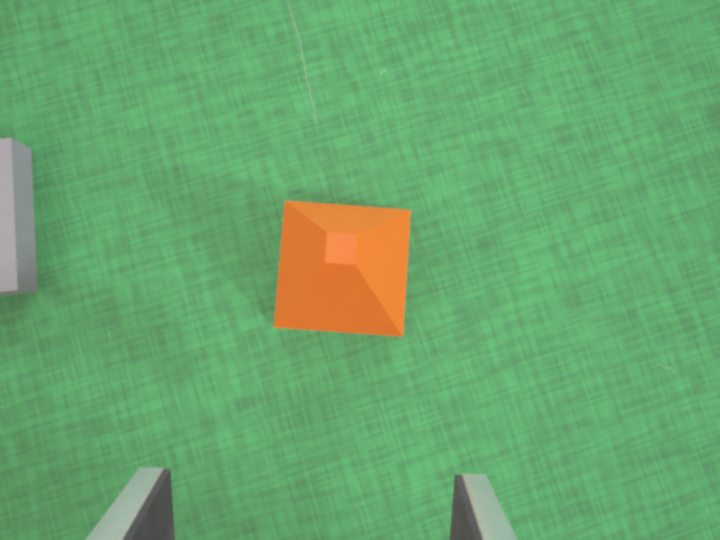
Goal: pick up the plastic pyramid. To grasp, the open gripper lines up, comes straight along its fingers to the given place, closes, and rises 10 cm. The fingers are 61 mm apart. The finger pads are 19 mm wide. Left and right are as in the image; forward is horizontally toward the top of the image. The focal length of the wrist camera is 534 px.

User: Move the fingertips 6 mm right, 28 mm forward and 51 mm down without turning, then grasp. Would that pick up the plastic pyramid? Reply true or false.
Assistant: false

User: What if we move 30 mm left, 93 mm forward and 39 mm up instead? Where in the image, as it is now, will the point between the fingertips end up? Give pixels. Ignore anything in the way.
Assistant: (117, 1)

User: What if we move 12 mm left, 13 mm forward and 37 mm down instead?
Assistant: (281, 419)

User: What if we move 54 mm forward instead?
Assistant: (315, 266)

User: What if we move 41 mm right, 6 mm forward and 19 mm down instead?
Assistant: (478, 457)
